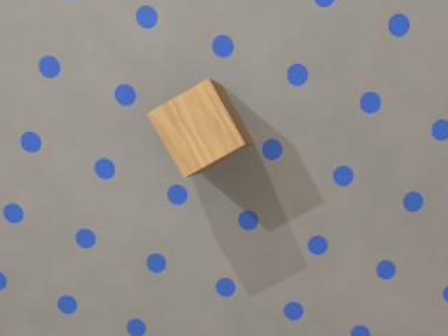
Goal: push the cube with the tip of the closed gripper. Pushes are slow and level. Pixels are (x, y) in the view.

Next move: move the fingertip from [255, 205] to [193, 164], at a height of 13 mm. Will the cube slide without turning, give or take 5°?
No
